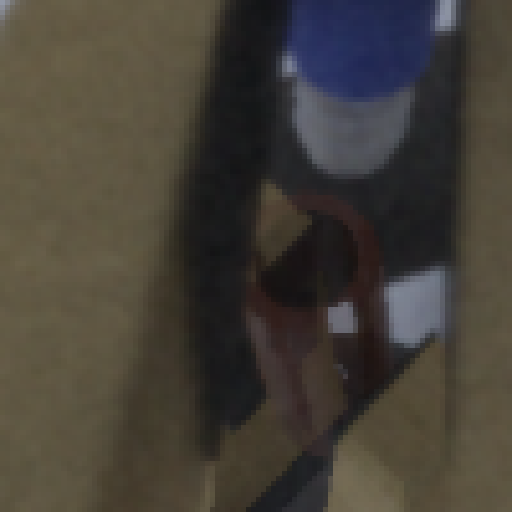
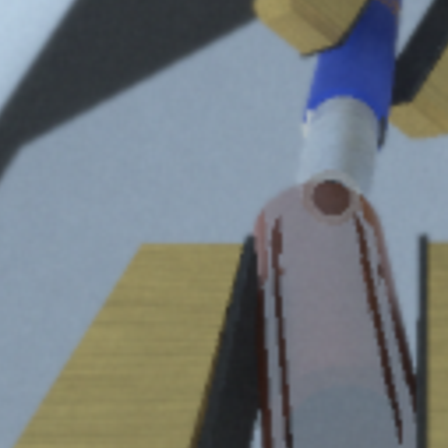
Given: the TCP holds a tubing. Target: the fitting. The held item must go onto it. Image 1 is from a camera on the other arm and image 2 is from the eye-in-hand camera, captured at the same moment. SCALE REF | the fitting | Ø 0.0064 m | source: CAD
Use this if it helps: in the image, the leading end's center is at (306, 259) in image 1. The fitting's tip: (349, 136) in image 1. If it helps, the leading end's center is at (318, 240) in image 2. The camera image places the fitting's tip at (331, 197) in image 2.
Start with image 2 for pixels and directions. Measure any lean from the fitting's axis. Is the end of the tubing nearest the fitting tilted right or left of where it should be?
left

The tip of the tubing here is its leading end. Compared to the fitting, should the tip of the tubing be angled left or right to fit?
Right.

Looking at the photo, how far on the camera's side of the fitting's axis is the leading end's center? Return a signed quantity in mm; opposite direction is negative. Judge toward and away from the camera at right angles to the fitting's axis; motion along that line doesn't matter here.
3.5

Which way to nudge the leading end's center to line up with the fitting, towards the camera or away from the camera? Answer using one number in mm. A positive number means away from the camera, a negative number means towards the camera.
3.5
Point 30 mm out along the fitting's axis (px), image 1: (334, 280)
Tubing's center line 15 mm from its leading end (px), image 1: (323, 340)
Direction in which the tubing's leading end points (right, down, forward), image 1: [0.00, -0.48, -0.88]
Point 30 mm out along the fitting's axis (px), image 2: (298, 381)
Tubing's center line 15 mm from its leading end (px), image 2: (331, 339)
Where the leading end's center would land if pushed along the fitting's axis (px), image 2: (333, 158)
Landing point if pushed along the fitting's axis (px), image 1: (310, 181)

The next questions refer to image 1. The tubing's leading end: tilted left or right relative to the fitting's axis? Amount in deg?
6° left

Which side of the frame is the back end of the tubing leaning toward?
Right

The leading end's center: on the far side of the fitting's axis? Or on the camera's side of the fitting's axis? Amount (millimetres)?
2.9 mm to the camera's side

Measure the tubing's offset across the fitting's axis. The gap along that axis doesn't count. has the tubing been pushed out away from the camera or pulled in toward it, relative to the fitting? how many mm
pulled in toward the camera, 2.9 mm
